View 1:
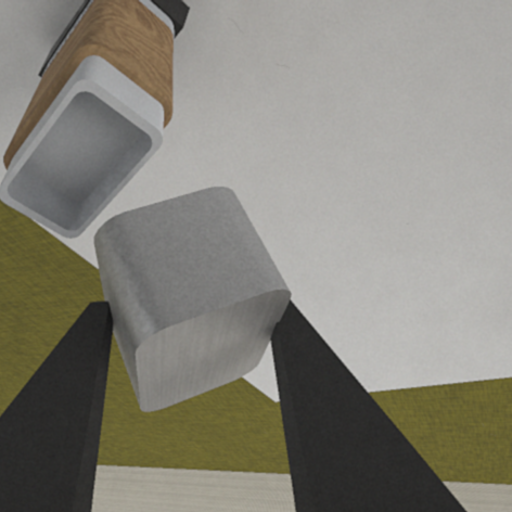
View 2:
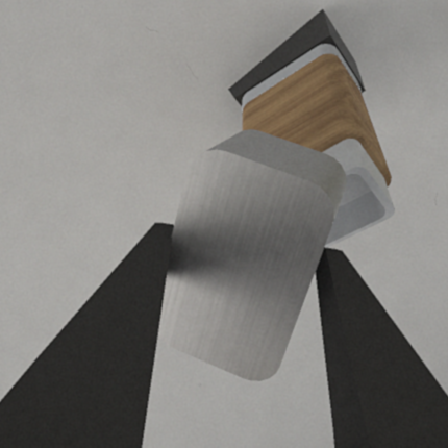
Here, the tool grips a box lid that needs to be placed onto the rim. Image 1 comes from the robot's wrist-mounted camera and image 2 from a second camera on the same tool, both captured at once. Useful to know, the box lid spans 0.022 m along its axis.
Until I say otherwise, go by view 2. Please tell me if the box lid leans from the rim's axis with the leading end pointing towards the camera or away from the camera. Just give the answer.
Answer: away
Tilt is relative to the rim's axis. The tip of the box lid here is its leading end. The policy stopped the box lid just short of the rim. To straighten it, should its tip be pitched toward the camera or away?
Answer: Its tip should be pitched toward the camera.
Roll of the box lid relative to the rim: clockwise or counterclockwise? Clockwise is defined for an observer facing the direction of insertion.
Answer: counterclockwise
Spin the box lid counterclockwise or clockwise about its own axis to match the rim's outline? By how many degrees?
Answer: clockwise, 41.2°
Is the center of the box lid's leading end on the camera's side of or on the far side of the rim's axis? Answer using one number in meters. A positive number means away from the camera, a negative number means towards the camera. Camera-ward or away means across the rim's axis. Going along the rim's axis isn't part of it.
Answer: -0.0170
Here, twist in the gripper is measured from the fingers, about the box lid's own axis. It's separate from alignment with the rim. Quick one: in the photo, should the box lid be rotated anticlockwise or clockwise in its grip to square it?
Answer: It should be rotated anticlockwise in its grip.
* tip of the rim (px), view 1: [77, 168]
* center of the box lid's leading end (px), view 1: [165, 263]
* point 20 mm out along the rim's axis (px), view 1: [62, 223]
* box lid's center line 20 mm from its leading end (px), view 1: [203, 349]
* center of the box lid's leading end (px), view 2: [264, 231]
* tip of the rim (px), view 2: [320, 220]
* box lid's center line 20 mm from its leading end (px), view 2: [238, 268]
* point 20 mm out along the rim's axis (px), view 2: [329, 275]
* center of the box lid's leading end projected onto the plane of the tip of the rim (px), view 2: [262, 177]
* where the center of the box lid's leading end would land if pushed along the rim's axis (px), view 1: [166, 207]
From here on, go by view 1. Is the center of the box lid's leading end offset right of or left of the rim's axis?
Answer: right
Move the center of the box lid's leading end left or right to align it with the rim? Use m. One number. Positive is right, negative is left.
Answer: -0.0209
